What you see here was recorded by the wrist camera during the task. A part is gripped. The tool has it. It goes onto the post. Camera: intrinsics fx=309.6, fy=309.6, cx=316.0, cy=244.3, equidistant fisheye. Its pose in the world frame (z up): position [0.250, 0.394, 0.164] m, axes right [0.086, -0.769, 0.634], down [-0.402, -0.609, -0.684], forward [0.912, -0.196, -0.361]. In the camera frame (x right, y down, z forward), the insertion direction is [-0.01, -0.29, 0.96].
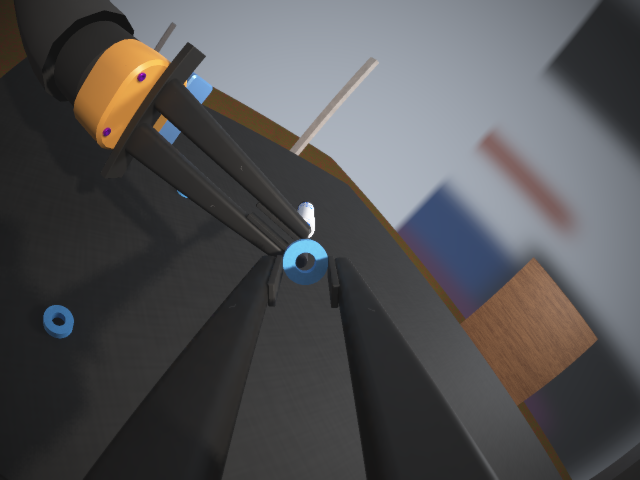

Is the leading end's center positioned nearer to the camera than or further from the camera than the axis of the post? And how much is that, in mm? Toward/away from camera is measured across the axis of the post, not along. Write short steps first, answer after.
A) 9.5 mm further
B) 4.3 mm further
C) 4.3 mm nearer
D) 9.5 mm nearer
Leading end at (304,260), post at (300,261)
Gap along the axis ≈ 10.3 mm
Pushed straight on, it lands at (305,252)
Its miss has a component of 8.9 px nearer to the camera
Scale that way ≈ 2.09 px/mm
Offset = 8.9 / 2.09 = 4.3 mm
Answer: C
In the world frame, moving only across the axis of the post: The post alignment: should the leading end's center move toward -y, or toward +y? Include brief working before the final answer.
Move to the right ≈ -2.0 mm, along [0.08, -0.83, 0.55]
Move further from the camera ≈ 4.3 mm, along [-0.13, -0.56, -0.82]
y: -2.0 × -0.83 + 4.3 × -0.56 = -0.7 mm
Answer: -y
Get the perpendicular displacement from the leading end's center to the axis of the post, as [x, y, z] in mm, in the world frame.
[-0.7, -0.7, -4.6]
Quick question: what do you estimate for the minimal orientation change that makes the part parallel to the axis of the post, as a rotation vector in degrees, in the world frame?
[0, -11, 1]
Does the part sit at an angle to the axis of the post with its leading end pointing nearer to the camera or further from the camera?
Further
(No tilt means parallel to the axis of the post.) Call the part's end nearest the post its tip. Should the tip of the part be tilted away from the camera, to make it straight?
No
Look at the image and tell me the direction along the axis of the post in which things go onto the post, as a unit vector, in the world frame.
[0.99, 0.00, -0.15]
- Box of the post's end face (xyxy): [292, 254, 307, 267]
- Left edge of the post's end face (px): (292,260)
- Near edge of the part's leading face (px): (306,238)
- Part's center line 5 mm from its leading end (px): (305,262)
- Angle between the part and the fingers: 11°
